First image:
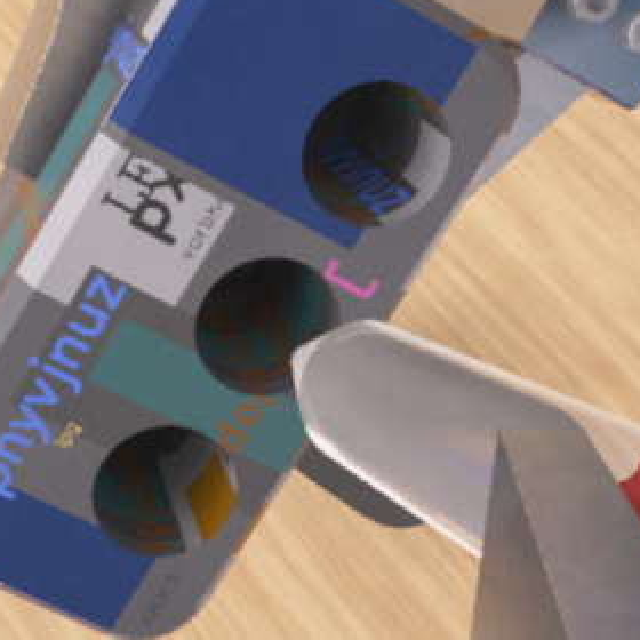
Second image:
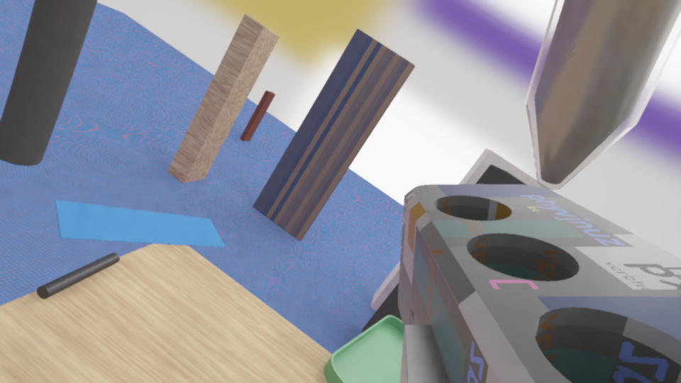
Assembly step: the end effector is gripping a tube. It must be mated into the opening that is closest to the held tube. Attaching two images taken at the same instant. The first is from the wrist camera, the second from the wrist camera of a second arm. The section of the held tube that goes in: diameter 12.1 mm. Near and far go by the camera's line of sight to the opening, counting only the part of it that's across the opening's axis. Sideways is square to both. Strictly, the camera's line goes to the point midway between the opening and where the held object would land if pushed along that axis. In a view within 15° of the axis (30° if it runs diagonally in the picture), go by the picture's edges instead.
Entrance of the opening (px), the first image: (268, 327)
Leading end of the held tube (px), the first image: (306, 361)
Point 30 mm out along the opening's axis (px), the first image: (375, 501)
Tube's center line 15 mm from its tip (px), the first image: (390, 406)
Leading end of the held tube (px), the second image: (549, 184)
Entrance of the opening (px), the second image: (519, 254)
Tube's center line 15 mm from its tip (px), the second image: (591, 76)
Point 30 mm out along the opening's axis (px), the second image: (555, 48)
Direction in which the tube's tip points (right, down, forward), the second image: [0.00, 0.83, 0.56]
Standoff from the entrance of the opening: 12.1 mm
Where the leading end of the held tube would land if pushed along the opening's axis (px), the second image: (534, 261)
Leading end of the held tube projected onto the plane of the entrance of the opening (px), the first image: (269, 304)

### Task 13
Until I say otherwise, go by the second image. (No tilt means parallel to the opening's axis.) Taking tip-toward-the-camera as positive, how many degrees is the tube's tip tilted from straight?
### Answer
-14 degrees

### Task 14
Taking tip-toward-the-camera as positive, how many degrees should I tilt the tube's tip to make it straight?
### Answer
14 degrees

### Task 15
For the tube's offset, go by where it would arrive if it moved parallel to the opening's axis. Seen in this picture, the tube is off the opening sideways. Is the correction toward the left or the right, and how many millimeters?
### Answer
Toward the left, 2.2 mm

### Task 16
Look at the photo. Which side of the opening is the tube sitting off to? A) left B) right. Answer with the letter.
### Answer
B

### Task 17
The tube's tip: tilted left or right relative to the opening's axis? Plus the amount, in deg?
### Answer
8 degrees left

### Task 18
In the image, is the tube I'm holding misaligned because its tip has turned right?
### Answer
No

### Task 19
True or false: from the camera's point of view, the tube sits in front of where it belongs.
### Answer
True

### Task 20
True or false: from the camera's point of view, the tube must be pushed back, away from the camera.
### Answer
True
